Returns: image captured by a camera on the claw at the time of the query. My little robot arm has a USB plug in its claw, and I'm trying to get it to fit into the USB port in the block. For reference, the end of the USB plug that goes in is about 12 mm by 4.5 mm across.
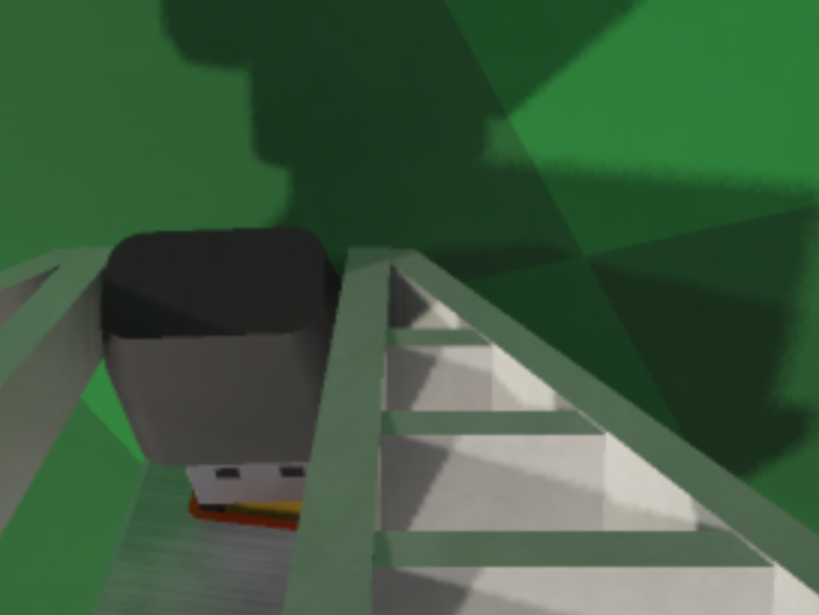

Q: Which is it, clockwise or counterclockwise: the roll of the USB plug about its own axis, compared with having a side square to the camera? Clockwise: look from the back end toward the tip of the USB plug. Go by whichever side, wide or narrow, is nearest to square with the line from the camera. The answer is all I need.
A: clockwise
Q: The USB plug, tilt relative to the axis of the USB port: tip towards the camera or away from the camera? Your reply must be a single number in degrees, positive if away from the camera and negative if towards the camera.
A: 8
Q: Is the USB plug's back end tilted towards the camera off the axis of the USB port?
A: yes
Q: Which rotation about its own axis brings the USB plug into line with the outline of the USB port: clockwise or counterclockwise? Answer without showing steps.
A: clockwise
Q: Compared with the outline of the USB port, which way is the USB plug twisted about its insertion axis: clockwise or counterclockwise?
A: It's twisted counterclockwise.
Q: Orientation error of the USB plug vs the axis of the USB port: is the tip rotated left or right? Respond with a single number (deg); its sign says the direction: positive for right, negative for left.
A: 3
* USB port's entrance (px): (273, 494)
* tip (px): (270, 478)
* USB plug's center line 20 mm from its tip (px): (235, 357)
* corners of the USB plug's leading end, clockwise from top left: (202, 457), (341, 452), (340, 501), (198, 505)
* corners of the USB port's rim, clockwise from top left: (211, 463), (348, 479), (338, 526), (197, 510)
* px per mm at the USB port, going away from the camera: 9.7
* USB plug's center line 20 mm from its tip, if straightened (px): (246, 324)
